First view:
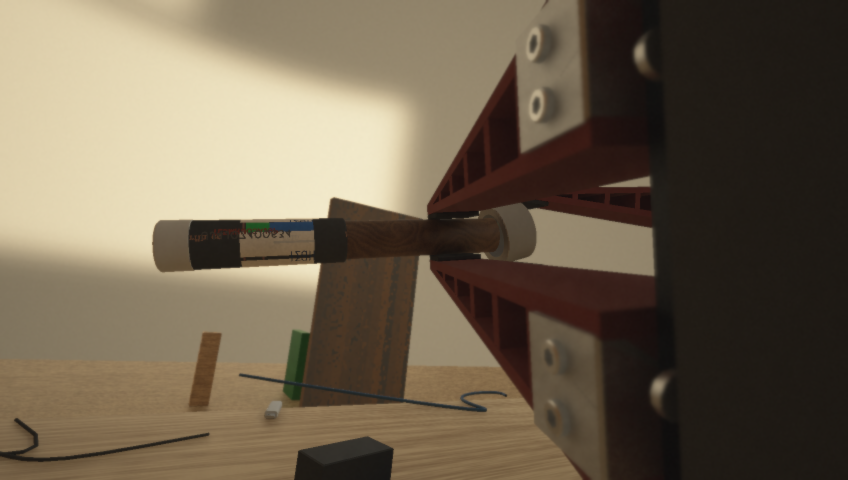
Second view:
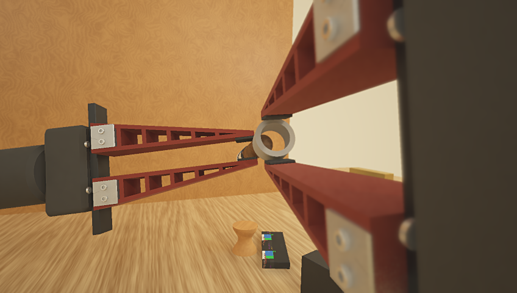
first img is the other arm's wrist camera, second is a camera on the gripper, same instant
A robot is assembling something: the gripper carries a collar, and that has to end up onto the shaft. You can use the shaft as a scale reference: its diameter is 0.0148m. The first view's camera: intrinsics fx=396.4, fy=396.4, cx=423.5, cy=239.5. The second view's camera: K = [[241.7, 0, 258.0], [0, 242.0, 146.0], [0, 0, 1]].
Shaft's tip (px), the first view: (491, 235)
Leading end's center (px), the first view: (491, 236)
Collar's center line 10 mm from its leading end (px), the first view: (510, 231)
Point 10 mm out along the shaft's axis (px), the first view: (511, 234)
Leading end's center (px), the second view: (271, 143)
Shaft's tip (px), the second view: (262, 144)
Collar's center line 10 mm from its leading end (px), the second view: (274, 138)
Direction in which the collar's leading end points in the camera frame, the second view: [-0.15, 0.31, 0.94]
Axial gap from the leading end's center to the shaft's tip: 3 mm
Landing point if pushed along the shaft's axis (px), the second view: (270, 144)
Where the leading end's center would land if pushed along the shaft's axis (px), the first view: (485, 236)

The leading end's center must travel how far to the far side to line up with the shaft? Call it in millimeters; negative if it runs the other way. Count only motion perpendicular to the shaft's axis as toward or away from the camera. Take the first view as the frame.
-5

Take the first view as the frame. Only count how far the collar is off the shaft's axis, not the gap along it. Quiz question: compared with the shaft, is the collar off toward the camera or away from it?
Away from it

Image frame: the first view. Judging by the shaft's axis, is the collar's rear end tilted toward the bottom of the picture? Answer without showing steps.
No

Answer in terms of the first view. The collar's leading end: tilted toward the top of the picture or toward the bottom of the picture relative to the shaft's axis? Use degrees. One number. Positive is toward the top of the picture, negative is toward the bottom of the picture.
-11

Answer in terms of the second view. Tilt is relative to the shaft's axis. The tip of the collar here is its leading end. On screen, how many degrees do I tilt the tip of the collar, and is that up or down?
11°, up

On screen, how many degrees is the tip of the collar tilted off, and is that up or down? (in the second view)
11°, down

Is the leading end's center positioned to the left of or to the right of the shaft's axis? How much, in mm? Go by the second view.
Right, 5 mm
